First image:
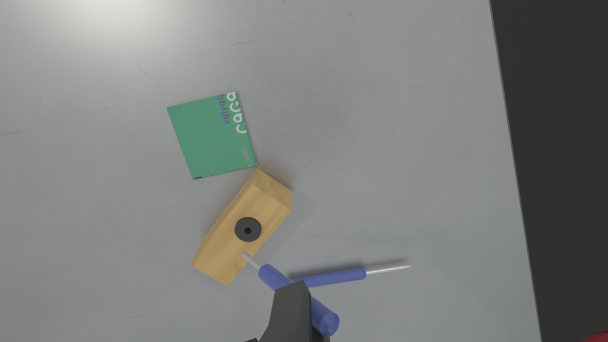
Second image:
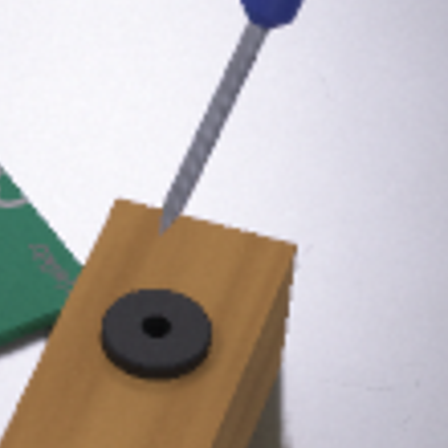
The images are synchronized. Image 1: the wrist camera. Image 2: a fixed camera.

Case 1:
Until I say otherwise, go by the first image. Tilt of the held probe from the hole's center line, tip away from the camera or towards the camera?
Away
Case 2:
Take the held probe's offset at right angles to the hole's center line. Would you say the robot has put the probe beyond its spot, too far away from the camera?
Yes
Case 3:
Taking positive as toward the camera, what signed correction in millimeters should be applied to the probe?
+1.1 mm
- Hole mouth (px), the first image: (247, 230)
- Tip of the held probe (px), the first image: (241, 251)
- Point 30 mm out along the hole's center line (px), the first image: (240, 261)
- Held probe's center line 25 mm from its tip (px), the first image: (258, 265)
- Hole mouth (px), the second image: (156, 326)
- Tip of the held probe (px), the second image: (160, 233)
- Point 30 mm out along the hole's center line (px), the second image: (169, 178)
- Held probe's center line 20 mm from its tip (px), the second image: (220, 107)
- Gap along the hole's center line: 20.3 mm
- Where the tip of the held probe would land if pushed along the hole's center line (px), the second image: (152, 332)
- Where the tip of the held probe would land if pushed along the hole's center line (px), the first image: (246, 232)
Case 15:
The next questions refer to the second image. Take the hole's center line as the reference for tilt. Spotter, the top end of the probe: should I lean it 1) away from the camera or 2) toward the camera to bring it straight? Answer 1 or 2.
2
